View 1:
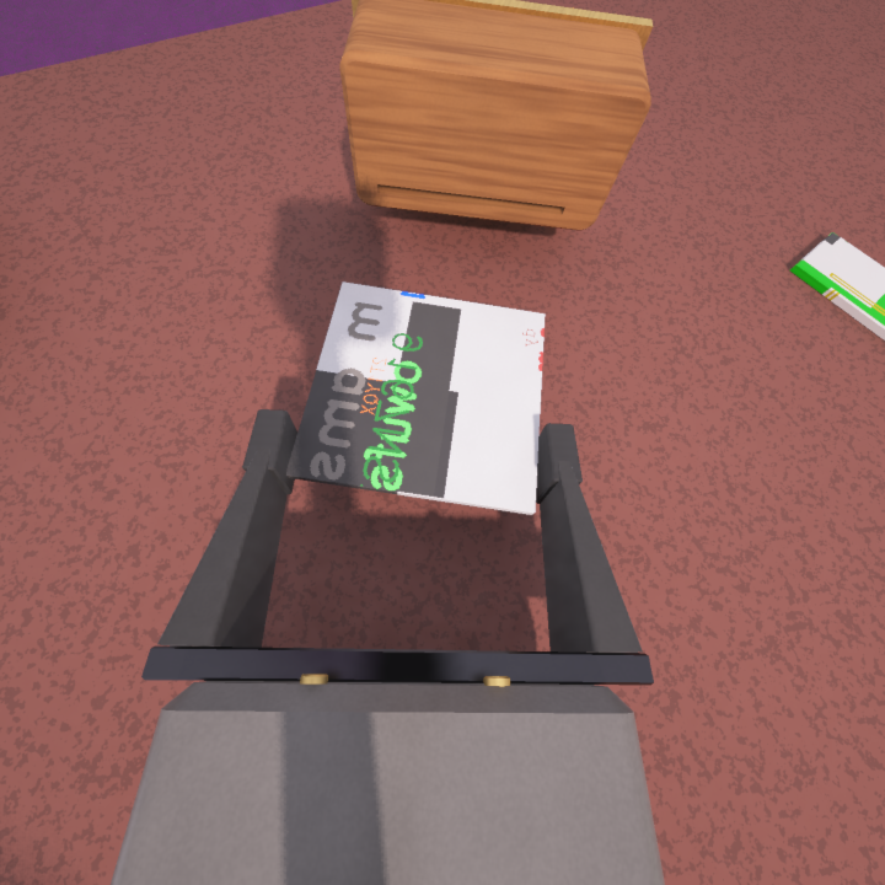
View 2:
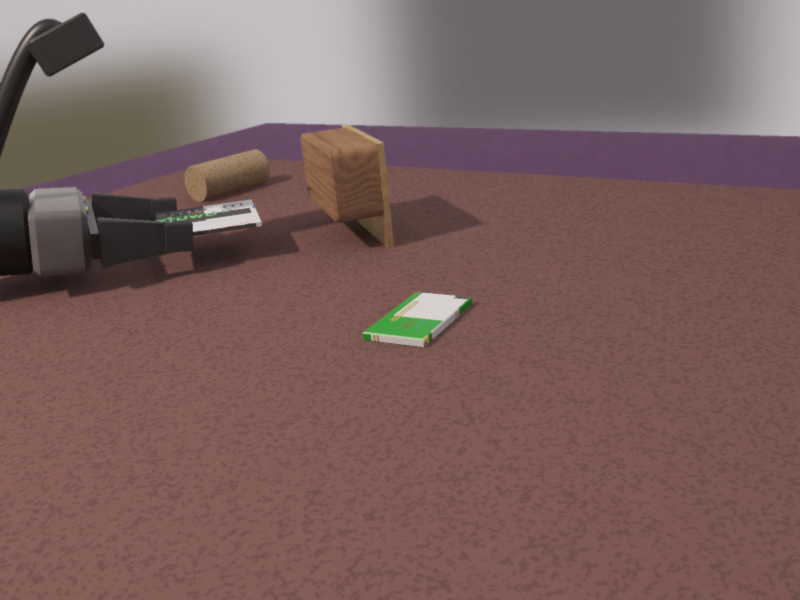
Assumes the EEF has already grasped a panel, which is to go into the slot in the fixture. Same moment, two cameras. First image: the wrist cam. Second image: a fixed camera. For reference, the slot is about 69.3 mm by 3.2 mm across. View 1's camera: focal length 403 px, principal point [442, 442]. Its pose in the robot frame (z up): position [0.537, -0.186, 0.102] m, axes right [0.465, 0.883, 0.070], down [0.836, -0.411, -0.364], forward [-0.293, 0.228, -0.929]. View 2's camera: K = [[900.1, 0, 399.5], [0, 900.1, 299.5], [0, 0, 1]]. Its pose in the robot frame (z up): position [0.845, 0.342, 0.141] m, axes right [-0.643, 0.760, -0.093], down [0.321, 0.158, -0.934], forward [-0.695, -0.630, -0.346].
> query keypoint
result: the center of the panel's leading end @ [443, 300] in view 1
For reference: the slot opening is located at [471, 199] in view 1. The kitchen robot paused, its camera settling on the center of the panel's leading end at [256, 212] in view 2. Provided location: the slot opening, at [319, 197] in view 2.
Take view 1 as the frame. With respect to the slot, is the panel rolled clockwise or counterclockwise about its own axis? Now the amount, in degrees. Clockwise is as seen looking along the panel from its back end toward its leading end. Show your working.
Across its leading end, its midline runs from [343, 284] to [543, 316]
Matched to the slot, that would run from [343, 284] to [543, 316]
So it's rolled about 0°
So: 0°
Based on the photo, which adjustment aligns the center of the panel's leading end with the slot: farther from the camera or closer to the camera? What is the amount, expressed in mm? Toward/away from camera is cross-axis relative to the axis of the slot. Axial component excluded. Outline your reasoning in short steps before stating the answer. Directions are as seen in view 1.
View 1: leading end at [443, 300], slot at [471, 199]
View 2: leading end at [256, 212], slot at [319, 197]
Let g be the gap along the axis, d the offset away from view 1's camera, and s the offset to the right in view 1
s ≈ -6.7 mm
In view 1 it looks 29.6 mm out along the axis: 0.6 g + 0.8 d + 0.03 s = 29.6
In view 2 it looks 44.1 mm out along the axis: 0.98 g + 0.04 d - 0.18 s = 44.1
Solving: g = 43.6 mm, d = 4.6 mm
So: 4.6 mm closer
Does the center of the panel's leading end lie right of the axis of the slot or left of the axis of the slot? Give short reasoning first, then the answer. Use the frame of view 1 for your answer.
Leading end at [443, 300], slot at [471, 199]
Gap along the axis ≈ 43.5 mm
Pushed straight in, it lands at [452, 209]
Its miss has a component of 17.9 px left
Scale that way ≈ 2.67 px/mm
Offset = 17.9 / 2.67 = 6.7 mm
So: left
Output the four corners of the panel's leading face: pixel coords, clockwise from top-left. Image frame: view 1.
[343, 281], [544, 313], [542, 318], [344, 287]
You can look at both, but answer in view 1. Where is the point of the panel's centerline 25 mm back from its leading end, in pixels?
[433, 362]
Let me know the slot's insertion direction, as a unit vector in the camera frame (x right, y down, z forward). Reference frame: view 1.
[0.08, -0.93, 0.37]
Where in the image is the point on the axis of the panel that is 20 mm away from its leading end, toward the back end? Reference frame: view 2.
[227, 216]
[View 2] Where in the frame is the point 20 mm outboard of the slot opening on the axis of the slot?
[290, 201]
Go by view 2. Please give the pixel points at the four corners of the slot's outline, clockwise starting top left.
[308, 185], [330, 205], [330, 210], [308, 189]
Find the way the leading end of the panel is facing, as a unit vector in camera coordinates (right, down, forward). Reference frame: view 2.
[0.97, -0.16, 0.20]
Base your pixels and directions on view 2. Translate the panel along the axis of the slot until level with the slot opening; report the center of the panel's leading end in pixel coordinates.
[317, 201]
